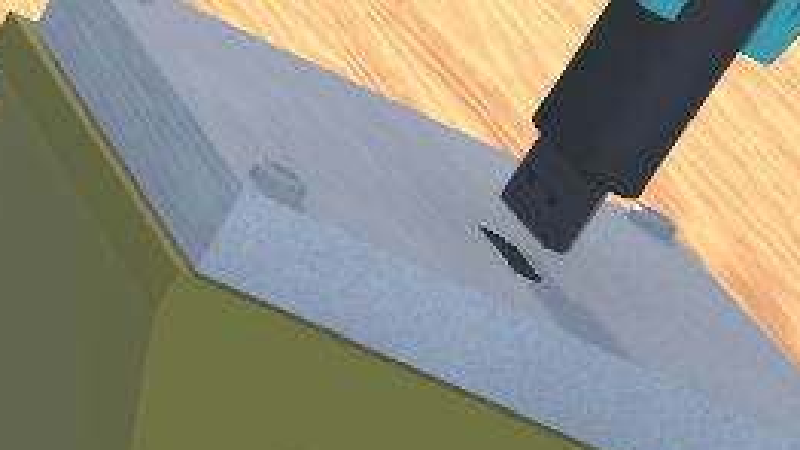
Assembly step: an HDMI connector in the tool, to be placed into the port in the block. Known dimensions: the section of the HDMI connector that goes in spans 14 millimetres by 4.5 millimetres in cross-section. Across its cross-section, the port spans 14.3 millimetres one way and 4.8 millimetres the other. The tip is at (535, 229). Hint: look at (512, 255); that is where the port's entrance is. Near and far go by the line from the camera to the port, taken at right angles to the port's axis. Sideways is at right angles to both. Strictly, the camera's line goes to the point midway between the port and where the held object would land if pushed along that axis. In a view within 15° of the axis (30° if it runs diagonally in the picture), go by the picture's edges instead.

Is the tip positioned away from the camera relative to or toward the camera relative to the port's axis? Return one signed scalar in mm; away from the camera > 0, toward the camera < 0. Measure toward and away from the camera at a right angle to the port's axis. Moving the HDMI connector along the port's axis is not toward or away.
4

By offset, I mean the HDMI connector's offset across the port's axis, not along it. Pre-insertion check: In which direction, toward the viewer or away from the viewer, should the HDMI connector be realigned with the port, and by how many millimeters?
Toward the viewer, 4 mm

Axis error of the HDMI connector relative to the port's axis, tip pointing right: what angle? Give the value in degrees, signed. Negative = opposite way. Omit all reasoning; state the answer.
-2

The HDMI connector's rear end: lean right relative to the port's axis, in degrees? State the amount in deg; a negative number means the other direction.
2

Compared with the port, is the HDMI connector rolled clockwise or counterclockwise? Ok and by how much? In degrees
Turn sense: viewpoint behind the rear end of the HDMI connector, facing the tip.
counterclockwise, 2 degrees

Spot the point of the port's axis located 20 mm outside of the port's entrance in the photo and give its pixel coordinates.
(611, 99)

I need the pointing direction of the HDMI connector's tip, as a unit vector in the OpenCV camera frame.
[-0.47, 0.78, 0.41]

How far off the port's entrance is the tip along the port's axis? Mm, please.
3 mm

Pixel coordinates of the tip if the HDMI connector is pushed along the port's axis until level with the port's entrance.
(520, 253)
